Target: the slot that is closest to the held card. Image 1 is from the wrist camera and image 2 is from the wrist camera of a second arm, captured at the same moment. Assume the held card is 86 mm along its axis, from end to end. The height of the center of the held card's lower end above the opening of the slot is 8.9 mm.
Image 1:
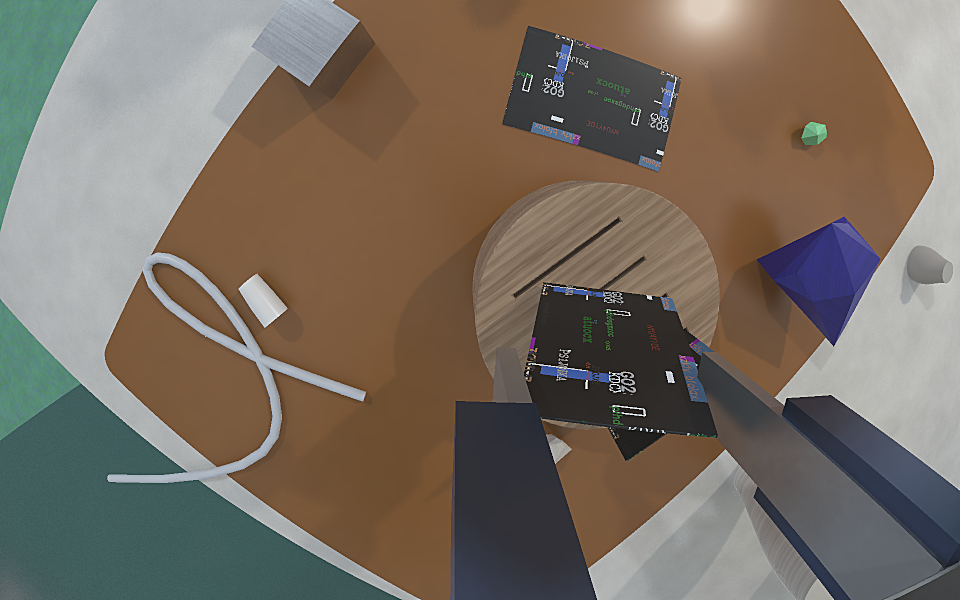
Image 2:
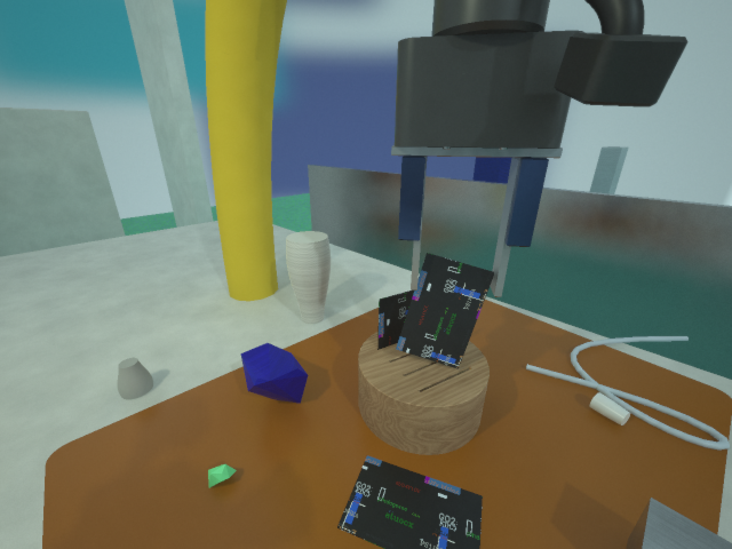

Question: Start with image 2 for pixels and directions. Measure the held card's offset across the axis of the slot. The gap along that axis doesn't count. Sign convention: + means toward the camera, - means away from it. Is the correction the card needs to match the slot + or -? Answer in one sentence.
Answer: The correction is -.
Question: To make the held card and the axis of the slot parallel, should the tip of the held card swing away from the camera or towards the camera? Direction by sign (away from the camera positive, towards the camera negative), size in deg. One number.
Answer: 12
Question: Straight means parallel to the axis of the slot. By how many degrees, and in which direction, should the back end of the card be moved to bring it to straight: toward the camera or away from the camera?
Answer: 12°, toward the camera
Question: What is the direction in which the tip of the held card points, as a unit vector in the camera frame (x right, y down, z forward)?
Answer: [-0.26, 0.94, 0.24]
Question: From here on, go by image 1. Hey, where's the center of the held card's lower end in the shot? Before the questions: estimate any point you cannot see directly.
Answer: (608, 291)
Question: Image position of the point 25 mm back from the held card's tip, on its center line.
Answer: (611, 318)
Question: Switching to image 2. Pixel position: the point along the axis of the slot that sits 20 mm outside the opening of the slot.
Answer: (431, 345)
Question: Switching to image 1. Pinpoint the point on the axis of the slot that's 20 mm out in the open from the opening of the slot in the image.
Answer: (607, 309)
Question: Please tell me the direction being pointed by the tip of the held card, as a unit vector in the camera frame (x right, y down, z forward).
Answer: [0.20, -0.42, 0.89]
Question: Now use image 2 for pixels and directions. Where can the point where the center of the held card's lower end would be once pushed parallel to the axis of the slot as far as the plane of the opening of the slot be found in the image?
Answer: (425, 367)
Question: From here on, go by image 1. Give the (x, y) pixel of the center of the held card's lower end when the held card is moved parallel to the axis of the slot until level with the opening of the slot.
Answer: (602, 286)
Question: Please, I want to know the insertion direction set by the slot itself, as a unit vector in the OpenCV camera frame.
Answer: [-0.04, -0.26, 0.97]
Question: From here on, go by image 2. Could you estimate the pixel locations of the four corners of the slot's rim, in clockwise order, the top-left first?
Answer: (403, 374), (452, 354), (453, 355), (405, 375)
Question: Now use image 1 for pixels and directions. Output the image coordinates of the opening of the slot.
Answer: (593, 296)
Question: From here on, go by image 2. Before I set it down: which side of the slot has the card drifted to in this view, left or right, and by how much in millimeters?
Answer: Left, 2.9 millimeters
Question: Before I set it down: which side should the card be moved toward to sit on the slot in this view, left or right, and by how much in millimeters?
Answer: Right, 2.9 millimeters
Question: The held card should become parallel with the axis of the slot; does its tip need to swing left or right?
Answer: Right
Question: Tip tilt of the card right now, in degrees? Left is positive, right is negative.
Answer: +12°
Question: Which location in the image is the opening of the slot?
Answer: (429, 364)
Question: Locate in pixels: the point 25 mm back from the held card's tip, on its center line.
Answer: (436, 332)
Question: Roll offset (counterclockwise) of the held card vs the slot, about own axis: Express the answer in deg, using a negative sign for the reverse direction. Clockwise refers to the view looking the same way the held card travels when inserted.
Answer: -40
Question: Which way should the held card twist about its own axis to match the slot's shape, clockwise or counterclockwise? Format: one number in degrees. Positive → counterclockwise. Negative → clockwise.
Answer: 40
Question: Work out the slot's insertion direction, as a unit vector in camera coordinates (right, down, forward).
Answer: [0.00, 0.92, 0.39]
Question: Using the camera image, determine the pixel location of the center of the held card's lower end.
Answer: (426, 358)
